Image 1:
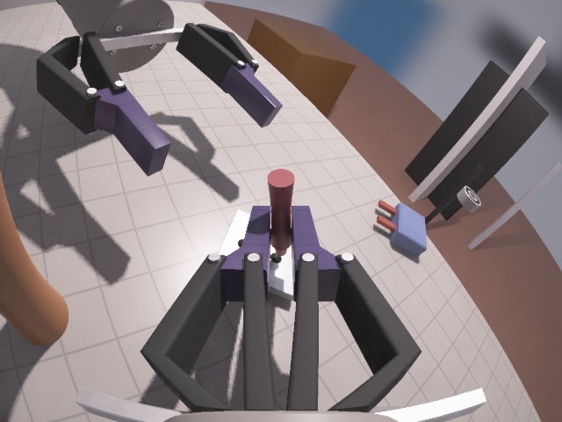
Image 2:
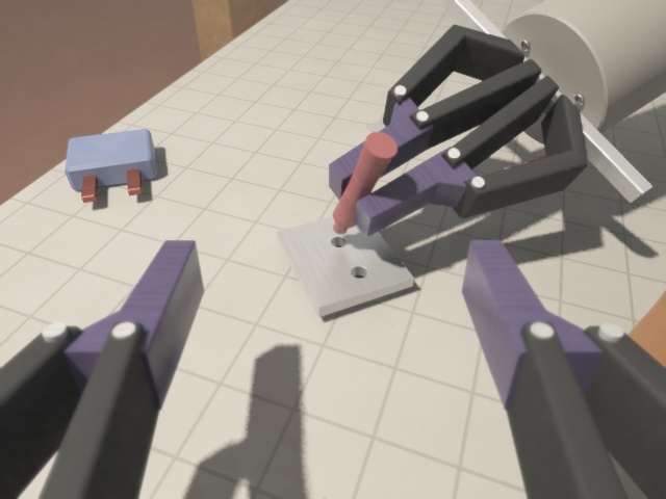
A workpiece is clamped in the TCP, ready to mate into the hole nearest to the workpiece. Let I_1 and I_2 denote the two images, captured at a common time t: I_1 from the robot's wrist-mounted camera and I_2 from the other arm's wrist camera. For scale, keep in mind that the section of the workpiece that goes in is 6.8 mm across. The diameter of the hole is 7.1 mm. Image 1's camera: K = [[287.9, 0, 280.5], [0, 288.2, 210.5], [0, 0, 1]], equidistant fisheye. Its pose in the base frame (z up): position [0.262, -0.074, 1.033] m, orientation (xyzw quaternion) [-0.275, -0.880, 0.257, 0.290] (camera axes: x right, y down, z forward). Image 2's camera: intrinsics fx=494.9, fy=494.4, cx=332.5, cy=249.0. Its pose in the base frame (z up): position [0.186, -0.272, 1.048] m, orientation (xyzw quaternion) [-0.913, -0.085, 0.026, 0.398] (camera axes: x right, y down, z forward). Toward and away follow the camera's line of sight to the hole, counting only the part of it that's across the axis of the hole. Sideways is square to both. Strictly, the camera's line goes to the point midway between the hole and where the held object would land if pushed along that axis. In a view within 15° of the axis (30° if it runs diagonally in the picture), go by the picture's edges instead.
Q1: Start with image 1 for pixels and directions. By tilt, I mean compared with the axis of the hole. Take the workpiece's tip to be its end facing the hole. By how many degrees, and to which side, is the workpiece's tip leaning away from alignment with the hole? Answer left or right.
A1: 19 degrees, right
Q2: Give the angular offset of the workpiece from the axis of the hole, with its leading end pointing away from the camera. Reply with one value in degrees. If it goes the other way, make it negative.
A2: 11
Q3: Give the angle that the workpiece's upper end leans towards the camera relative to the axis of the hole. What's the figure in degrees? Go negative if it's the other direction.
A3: 11
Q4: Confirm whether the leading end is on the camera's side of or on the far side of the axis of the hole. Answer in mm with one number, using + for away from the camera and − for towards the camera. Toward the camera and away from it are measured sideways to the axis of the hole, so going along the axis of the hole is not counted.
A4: -0.1
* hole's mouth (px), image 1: (276, 258)
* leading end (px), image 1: (281, 251)
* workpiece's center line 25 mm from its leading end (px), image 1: (281, 224)
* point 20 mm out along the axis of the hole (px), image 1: (289, 239)
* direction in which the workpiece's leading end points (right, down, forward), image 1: [0.00, 0.66, 0.76]
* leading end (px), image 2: (339, 228)
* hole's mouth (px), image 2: (339, 241)
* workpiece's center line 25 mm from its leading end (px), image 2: (355, 196)
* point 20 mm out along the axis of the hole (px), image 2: (340, 207)
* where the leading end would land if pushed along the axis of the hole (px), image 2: (339, 241)
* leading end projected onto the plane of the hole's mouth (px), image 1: (276, 258)
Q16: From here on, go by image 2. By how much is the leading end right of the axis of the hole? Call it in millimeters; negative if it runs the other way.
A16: 0.1
